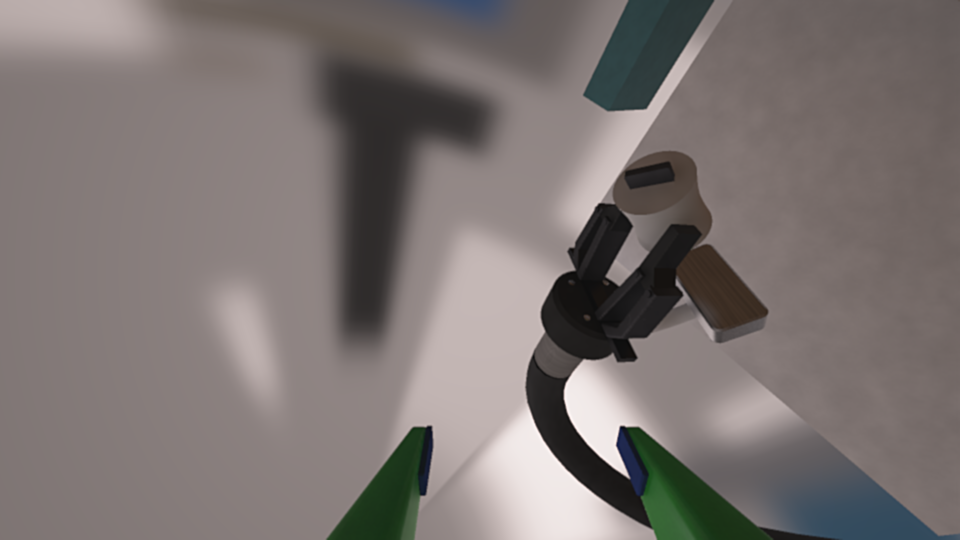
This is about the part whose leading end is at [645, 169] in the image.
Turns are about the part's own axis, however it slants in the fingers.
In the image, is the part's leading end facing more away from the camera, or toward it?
toward

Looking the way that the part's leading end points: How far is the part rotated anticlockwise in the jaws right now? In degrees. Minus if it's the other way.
32

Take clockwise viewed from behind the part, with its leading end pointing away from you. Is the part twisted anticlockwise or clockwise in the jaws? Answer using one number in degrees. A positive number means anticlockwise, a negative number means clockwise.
32

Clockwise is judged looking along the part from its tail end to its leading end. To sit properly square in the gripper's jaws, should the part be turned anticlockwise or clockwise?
clockwise

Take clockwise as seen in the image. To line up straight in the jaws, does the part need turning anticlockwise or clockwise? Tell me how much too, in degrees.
anticlockwise, 32°
